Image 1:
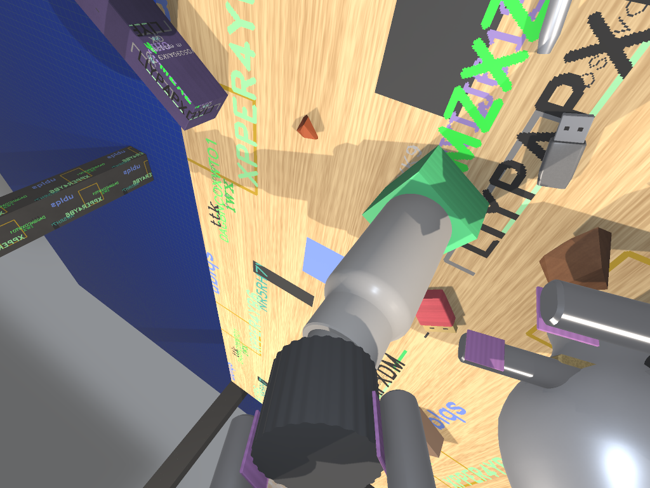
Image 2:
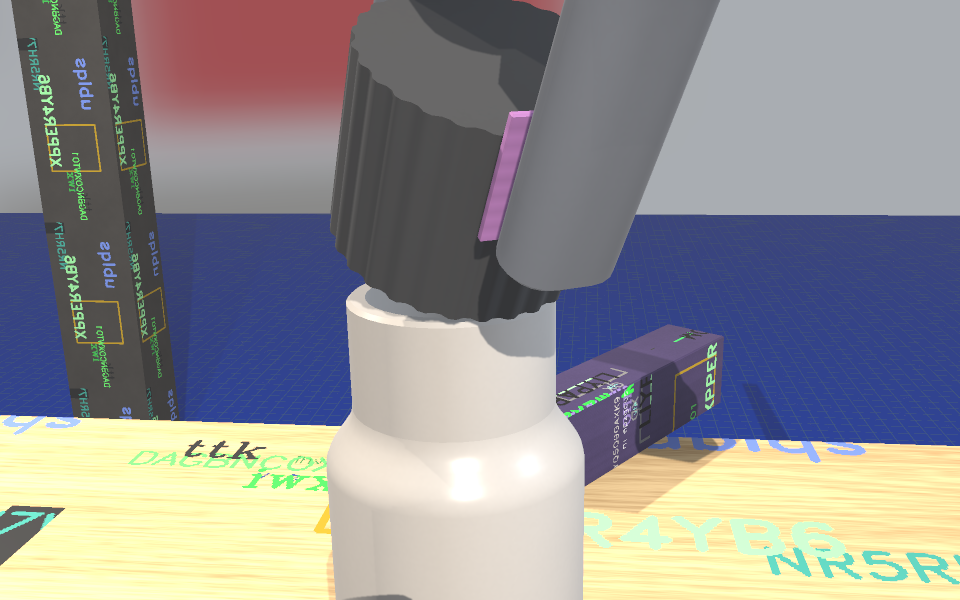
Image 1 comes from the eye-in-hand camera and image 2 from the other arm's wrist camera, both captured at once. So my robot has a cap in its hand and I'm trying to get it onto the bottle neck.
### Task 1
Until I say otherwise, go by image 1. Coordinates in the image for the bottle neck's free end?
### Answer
(336, 353)
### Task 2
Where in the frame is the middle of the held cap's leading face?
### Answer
(324, 373)
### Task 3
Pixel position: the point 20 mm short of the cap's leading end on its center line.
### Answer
(320, 427)
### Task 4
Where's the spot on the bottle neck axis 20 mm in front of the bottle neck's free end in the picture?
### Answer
(308, 398)
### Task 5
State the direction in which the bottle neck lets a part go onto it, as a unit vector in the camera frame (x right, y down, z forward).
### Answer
[0.51, -0.57, 0.65]
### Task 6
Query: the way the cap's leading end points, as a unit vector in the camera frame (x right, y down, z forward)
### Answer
[0.06, -0.49, 0.87]
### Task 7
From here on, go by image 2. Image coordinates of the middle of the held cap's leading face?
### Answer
(456, 232)
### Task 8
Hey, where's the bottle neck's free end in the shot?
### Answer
(451, 292)
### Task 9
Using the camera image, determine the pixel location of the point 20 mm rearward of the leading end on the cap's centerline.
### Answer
(482, 121)
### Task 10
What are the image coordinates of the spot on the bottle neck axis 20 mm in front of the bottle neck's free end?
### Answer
(447, 164)
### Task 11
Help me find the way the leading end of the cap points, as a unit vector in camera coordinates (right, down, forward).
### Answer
[-0.20, 0.73, 0.65]
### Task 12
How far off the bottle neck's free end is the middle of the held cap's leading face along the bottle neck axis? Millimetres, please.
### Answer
9.5 mm
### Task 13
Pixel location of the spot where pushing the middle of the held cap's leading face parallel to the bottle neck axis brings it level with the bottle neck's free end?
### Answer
(458, 292)
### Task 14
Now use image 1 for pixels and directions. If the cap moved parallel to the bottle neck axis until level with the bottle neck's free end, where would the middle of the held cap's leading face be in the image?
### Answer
(336, 352)
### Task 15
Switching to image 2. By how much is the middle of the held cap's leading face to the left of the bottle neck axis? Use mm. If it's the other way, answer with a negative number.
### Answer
-1.1
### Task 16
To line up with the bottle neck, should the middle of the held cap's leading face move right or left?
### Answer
Left
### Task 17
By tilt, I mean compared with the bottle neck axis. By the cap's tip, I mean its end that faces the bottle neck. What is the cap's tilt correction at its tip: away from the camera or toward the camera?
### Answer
The tip needs 27° toward the camera.
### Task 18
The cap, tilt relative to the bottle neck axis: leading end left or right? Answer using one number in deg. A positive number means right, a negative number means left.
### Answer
-12
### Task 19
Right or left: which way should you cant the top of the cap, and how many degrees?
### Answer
Left, 12 degrees
